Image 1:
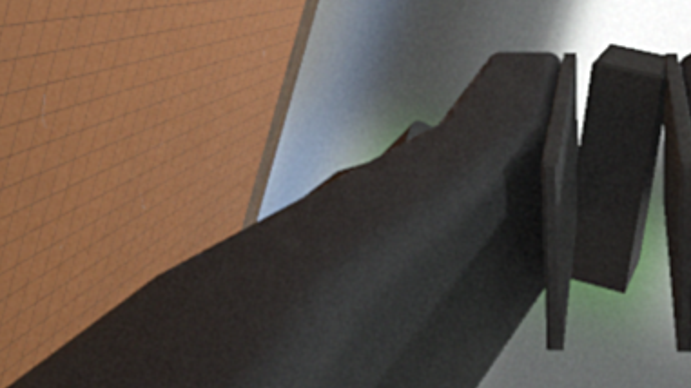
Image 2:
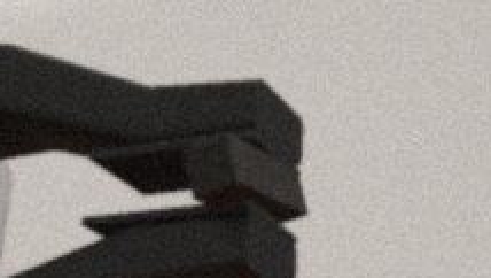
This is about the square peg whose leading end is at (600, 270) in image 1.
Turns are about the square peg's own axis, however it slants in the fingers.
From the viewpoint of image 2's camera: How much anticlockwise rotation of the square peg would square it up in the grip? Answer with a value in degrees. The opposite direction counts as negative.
-13
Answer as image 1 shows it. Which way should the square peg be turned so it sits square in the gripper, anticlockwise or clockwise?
Anticlockwise
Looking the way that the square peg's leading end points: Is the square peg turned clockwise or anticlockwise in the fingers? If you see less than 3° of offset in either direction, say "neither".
Clockwise
